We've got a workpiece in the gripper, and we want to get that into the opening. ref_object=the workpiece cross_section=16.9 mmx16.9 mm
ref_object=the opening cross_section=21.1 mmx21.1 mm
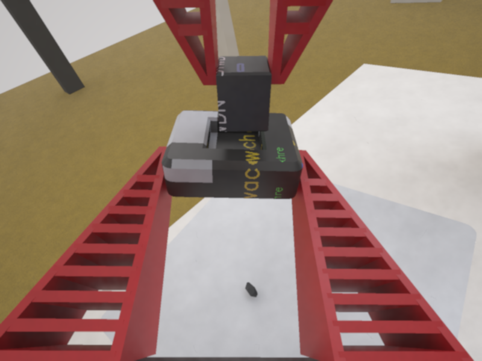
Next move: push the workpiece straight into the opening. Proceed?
No. Tilt the workpiece's rear end 3 deg right, pivoting on its leading end. Move the workpiece 3.2 mm left and 1.8 mm farther from the camera. Then guide it straight in.
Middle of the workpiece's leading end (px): [243, 120]
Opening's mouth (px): [234, 132]
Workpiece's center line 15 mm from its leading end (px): [243, 80]
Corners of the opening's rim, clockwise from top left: [210, 118], [259, 119], [263, 148], [205, 146]
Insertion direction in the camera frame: [-0.04, 0.75, 0.66]
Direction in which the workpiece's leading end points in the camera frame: [0.01, 0.75, 0.66]
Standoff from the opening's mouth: 6.2 mm
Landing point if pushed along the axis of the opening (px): [242, 134]
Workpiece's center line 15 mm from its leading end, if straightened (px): [245, 80]
